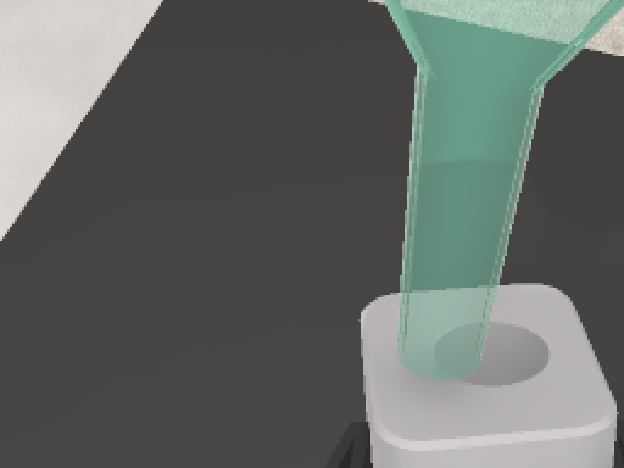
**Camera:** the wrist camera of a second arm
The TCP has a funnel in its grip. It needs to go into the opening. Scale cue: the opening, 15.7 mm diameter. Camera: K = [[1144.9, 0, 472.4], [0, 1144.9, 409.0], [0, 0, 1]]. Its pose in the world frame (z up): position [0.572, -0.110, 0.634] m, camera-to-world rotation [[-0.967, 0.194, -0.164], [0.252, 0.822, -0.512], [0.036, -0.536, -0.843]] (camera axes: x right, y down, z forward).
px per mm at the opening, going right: 7.4
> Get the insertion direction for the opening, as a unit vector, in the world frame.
[0.06, 0.36, -0.93]
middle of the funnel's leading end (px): (438, 353)
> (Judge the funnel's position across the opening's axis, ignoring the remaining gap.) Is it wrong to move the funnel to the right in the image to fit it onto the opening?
No
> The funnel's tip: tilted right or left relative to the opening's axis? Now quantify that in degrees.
left, 8°
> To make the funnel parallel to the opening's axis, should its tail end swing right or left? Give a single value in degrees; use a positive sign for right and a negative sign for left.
-8
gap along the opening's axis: 3.1 mm
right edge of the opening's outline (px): (549, 352)
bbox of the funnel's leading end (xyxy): [396, 326, 481, 380]
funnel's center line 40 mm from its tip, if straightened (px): (432, 45)
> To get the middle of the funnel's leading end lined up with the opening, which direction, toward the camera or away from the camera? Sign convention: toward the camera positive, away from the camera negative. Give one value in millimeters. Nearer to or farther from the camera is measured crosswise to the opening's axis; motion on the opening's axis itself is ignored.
-4.8
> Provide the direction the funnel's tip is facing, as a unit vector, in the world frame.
[0.17, 0.23, -0.96]
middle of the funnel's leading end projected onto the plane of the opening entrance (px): (439, 373)
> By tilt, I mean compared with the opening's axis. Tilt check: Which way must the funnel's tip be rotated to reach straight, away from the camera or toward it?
The tip must be rotated 6° toward the camera.
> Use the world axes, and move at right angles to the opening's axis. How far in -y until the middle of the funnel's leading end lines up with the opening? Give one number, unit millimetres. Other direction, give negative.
+2.6
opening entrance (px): (491, 352)
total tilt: 10°
